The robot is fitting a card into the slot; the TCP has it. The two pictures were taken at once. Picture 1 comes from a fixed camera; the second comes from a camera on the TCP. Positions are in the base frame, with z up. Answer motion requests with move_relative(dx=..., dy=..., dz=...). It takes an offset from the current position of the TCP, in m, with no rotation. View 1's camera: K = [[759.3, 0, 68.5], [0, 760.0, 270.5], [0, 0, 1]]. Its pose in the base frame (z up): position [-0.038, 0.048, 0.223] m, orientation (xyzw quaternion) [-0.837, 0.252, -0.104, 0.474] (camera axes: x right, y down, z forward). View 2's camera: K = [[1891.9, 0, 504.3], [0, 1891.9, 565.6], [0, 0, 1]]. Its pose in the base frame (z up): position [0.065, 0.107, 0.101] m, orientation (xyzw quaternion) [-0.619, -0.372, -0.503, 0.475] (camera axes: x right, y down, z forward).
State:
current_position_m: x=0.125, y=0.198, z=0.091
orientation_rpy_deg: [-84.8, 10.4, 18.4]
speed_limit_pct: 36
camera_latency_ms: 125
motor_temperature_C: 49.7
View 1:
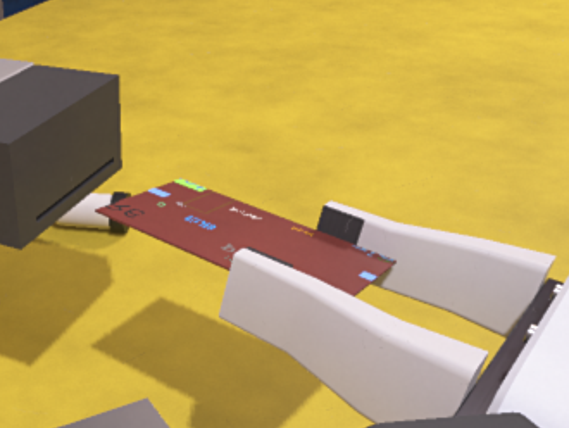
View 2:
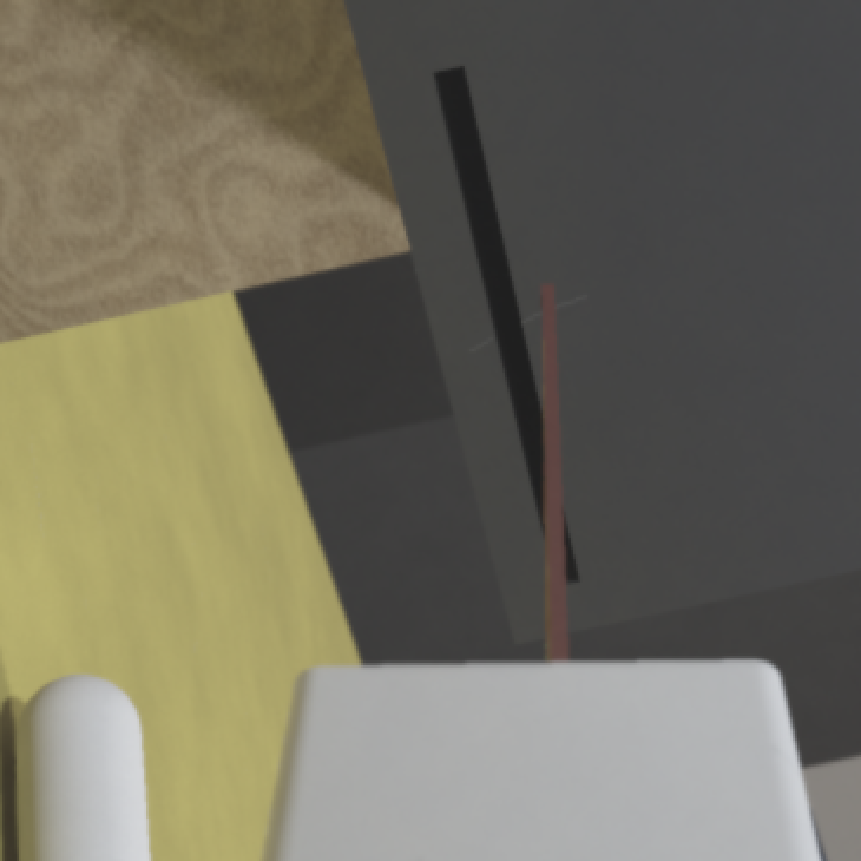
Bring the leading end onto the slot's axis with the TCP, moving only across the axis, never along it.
move_relative(dx=-0.006, dy=-0.003, dz=0.001)
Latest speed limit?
36%
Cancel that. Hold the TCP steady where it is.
move_relative(dx=0.000, dy=0.000, dz=0.000)
